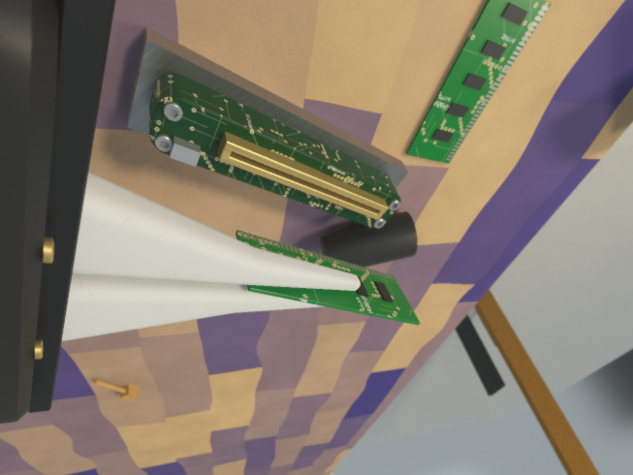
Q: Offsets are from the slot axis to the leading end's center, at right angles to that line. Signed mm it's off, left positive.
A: 5.6 mm

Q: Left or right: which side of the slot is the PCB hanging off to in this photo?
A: left

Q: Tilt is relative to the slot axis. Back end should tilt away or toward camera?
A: away

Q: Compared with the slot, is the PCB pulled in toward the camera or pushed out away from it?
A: Pushed out

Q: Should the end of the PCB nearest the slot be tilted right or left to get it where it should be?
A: right

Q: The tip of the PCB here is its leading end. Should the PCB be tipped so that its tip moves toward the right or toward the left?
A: Its tip should move toward the right.
